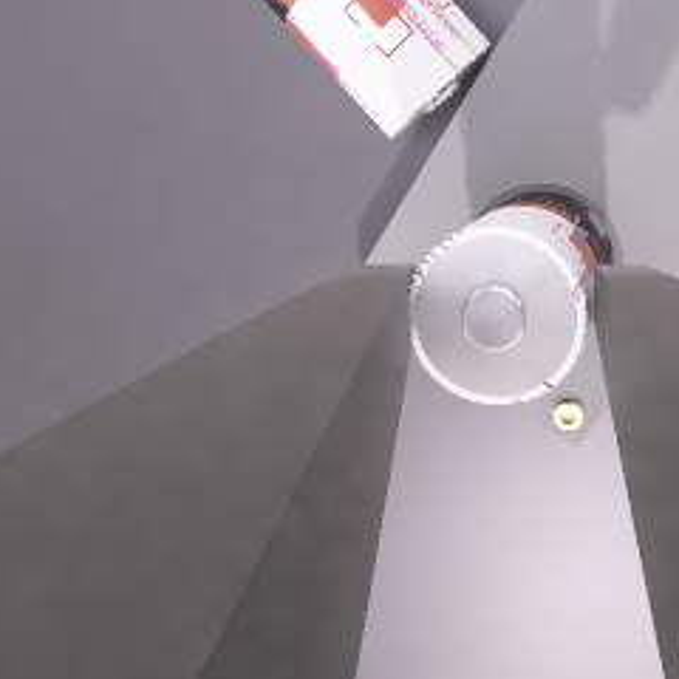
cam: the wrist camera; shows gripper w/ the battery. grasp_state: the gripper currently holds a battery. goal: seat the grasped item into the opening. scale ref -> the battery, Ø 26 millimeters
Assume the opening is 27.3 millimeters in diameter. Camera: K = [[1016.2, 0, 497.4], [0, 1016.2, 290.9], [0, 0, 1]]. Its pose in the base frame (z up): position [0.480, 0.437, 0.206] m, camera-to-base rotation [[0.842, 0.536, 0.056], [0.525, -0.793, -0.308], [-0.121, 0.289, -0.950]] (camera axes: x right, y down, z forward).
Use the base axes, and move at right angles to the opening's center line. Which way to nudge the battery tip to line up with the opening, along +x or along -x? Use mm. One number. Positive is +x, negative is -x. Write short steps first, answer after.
Move right ≈ 0.8 mm, along [0.96, 0.28, 0.00]
Move to the far side ≈ 0.8 mm, along [0.28, -0.96, 0.00]
x: 0.8 × 0.96 + 0.8 × 0.28 = 1.0 mm
=> 1.0
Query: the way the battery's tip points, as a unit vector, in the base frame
[0.09, -0.07, -0.99]
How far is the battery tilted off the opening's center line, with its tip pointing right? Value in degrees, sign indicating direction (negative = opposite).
4
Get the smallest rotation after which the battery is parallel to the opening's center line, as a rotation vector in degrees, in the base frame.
[4, 5, 0]
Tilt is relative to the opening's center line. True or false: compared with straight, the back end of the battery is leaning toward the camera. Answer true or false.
true
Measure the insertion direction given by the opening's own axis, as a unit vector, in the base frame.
[0.00, 0.00, -1.00]
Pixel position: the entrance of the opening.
(542, 261)
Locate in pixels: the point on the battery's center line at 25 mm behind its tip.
(519, 286)
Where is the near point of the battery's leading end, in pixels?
(558, 197)
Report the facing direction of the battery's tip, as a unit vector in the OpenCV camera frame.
[0.16, -0.18, 0.97]
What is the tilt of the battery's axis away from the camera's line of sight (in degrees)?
11°
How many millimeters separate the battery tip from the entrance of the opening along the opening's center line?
4.6 mm
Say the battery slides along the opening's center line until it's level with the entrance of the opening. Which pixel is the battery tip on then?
(539, 256)
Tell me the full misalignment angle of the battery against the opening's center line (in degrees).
7°
